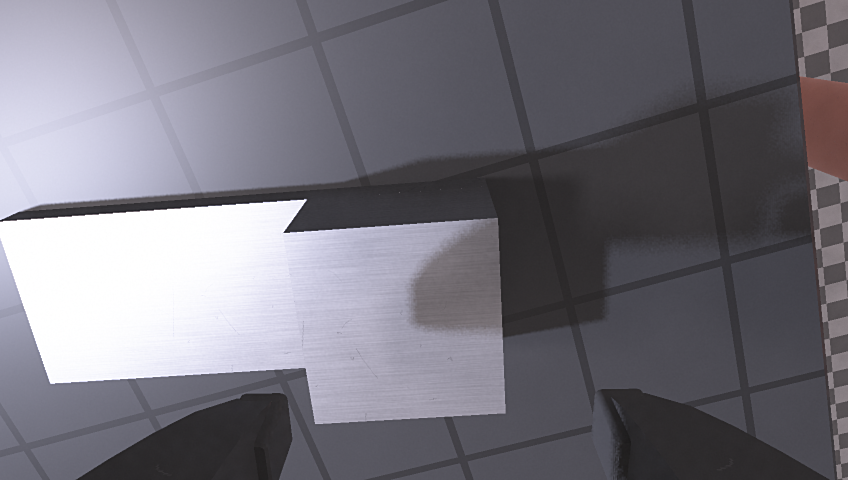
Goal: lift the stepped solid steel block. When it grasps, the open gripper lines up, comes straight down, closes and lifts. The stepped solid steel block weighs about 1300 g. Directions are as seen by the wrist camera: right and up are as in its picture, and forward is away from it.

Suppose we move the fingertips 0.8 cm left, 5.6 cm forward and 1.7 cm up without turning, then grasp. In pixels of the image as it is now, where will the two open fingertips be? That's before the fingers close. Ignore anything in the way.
(304, 302) and (509, 298)

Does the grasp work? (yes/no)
yes

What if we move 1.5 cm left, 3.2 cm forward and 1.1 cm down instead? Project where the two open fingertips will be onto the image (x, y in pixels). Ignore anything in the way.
(259, 425) and (497, 422)

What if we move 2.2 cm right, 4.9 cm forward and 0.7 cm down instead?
(406, 391) and (620, 388)

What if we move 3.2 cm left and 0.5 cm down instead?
(130, 442) and (430, 438)
